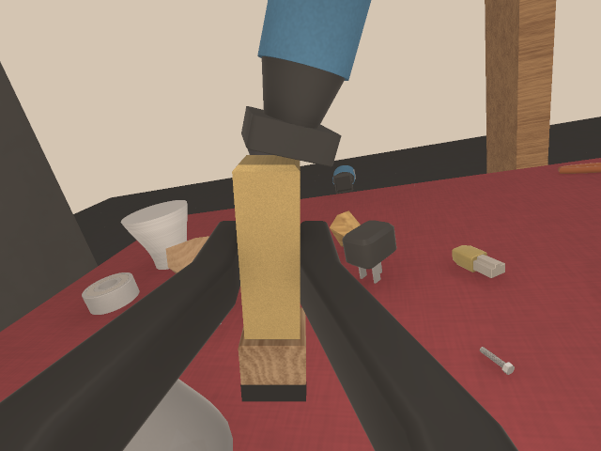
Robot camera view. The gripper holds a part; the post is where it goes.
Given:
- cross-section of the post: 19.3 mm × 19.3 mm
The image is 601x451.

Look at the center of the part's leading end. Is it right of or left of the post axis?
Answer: right

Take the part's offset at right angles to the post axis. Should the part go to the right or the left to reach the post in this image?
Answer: The left

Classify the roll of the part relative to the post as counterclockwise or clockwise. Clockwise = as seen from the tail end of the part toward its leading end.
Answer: counterclockwise

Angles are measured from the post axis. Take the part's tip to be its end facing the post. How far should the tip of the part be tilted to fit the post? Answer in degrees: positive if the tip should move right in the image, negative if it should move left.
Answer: +14°

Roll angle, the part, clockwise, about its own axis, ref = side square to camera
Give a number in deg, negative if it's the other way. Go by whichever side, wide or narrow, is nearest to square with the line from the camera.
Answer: -12

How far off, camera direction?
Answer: 3.2 mm too close to the camera.
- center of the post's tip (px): (268,159)
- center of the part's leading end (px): (284,149)
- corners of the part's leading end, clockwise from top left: (240,133), (312,149), (334,167), (246,149)
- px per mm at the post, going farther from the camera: 0.6
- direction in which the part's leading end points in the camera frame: [-0.25, 0.90, 0.35]
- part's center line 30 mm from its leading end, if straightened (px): (282,34)
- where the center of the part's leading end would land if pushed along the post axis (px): (284,161)
